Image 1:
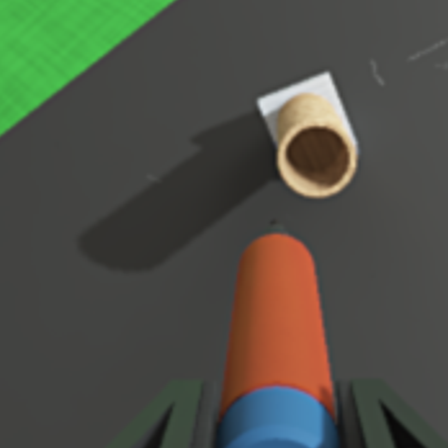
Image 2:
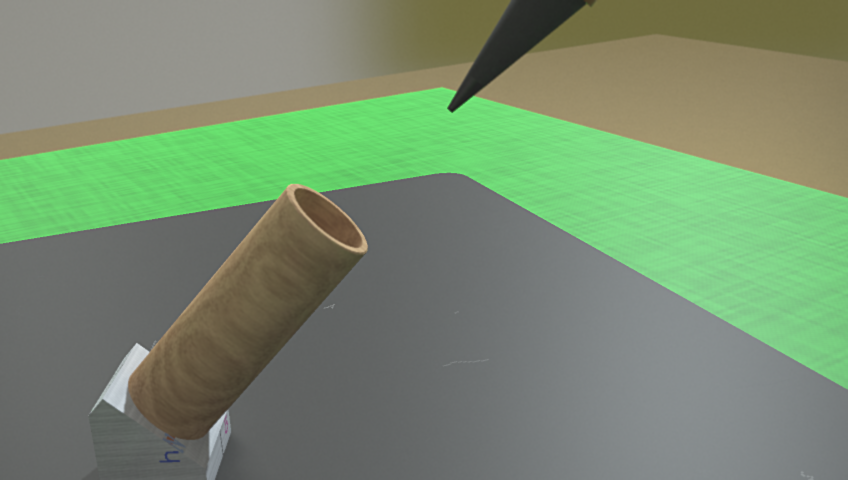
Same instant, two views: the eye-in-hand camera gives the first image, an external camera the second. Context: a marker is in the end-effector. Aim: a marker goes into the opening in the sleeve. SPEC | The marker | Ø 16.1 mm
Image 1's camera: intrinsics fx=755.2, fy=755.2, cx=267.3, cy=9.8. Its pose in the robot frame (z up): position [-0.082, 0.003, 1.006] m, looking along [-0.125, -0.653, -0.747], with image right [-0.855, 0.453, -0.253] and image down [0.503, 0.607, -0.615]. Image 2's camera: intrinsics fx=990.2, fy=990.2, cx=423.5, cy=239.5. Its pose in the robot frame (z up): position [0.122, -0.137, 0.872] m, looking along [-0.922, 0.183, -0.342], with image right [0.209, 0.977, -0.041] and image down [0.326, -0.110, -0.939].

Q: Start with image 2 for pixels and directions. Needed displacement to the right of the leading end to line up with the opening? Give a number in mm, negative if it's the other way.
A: -4.8
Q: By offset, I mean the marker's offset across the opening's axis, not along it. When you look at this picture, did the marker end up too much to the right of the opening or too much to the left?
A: right
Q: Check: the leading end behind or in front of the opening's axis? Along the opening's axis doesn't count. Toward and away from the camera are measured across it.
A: in front
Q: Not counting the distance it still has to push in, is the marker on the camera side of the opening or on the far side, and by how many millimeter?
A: On the camera side, 14.5 mm.
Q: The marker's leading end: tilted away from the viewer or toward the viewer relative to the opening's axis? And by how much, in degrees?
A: 0 deg
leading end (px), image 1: (275, 222)
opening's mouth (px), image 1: (317, 158)
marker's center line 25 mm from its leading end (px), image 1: (275, 256)
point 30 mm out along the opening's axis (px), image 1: (323, 182)
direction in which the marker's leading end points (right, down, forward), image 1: [0.01, -0.02, 1.00]
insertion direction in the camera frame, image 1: [0.01, -0.02, 1.00]
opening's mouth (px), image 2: (328, 217)
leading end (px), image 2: (449, 110)
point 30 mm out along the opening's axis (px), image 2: (410, 123)
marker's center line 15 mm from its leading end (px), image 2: (496, 56)
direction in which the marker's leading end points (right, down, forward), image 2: [-0.64, 0.72, 0.26]
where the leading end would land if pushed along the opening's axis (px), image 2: (331, 246)
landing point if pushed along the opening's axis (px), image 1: (274, 183)
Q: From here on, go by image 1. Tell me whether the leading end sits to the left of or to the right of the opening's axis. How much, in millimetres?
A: 13.1 mm left
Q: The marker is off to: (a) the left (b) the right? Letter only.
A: a
